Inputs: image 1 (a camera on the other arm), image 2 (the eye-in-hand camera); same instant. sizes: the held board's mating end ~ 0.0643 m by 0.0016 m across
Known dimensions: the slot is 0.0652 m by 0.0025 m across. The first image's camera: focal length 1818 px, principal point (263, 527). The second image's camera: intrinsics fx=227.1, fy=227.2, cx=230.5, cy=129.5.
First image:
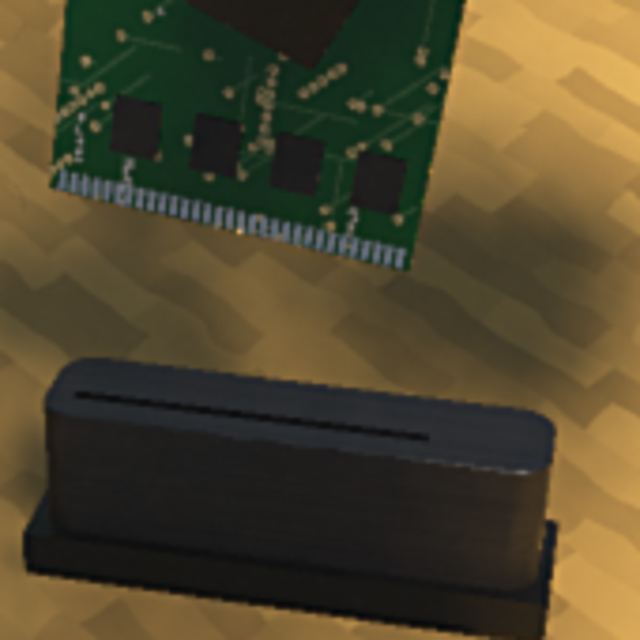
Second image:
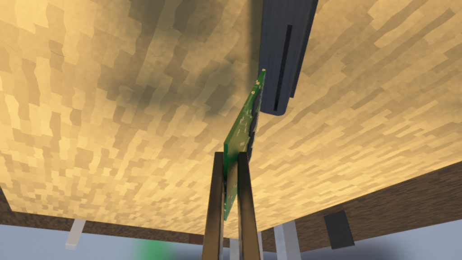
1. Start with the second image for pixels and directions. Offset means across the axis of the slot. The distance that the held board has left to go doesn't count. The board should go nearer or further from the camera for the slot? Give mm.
Nearer, 6.3 mm.
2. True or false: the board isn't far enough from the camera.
False
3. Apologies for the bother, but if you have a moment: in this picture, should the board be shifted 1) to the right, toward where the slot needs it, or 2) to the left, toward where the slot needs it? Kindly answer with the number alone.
1
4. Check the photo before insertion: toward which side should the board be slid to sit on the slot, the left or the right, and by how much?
The right, 4.9 mm
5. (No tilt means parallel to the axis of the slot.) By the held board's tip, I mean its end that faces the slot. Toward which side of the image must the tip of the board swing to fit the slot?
Left
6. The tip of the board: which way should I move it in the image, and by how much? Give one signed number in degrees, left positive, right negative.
2.2°
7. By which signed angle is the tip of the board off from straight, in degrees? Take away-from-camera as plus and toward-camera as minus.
+6.5°
